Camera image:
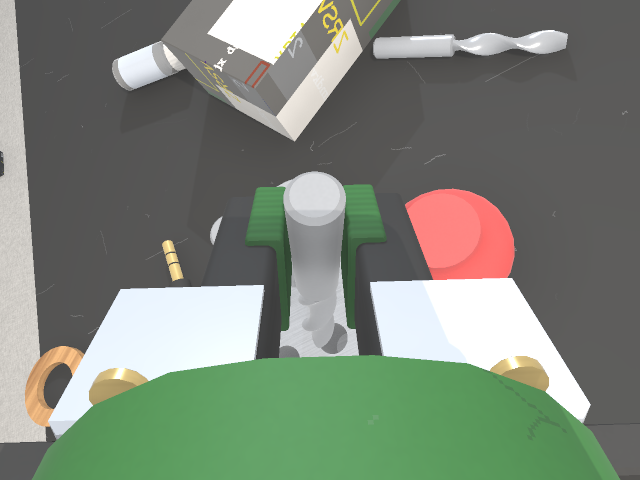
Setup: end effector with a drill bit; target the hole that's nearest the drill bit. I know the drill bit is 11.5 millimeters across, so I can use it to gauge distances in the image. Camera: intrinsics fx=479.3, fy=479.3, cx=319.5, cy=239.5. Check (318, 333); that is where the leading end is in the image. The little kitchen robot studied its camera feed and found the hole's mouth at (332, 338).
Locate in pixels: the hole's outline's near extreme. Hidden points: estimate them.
(346, 344)

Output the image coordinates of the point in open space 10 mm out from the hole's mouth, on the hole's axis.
(325, 334)

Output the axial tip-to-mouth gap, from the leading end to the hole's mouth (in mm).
24.5 mm

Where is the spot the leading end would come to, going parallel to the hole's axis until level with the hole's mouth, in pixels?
(338, 342)

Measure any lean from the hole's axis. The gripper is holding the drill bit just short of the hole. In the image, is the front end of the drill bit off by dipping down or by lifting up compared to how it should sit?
down

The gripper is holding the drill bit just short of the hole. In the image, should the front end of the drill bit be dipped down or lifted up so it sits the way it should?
up

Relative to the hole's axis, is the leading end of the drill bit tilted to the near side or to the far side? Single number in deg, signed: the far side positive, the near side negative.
16

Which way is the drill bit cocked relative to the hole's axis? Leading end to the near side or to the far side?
Far side

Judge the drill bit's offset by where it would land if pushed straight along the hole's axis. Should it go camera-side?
No.

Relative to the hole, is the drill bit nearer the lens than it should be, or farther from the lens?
Nearer
